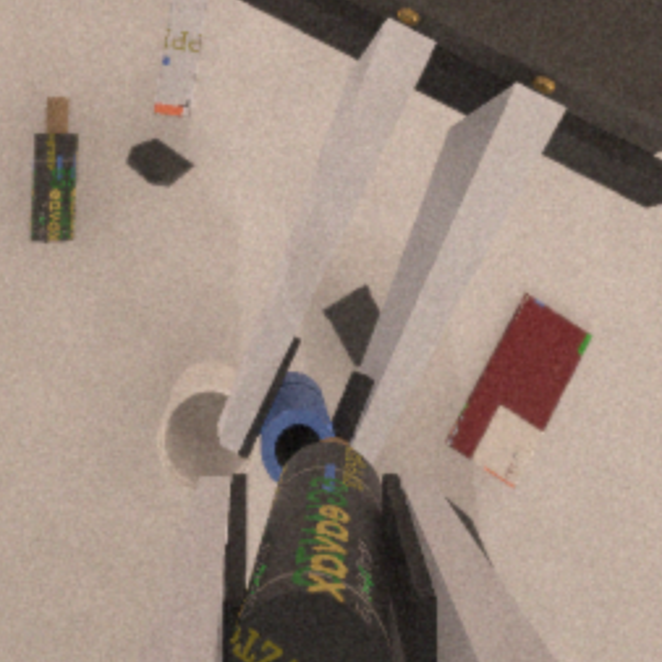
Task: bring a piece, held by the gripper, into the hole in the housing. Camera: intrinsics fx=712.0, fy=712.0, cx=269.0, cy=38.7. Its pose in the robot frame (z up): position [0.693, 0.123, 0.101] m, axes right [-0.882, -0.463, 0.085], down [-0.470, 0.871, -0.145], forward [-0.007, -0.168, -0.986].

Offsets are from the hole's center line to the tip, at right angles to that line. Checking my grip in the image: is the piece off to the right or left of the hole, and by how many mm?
Right, 6.1 mm
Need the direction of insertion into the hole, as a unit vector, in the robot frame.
[-0.08, 0.00, -1.00]
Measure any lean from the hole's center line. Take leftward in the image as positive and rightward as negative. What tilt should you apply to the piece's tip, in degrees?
8°
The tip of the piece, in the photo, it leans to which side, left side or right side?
right
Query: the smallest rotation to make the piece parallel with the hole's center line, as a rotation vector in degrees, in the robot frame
[4, -8, 0]
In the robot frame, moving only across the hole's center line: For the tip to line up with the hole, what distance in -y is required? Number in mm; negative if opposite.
-3.1
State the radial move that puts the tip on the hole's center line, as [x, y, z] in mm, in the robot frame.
[5.4, 3.1, -0.4]
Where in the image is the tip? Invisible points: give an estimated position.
(334, 463)
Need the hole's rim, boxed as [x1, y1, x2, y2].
[274, 423, 322, 476]
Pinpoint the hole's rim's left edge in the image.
(274, 455)
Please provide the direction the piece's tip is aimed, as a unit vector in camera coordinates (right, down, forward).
[0.14, 0.18, 0.97]
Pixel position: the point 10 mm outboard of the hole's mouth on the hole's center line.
(301, 471)
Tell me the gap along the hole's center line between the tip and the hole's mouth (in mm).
7.1 mm
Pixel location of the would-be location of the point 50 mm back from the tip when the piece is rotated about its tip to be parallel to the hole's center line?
(379, 639)
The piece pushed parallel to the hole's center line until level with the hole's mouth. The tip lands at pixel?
(330, 448)
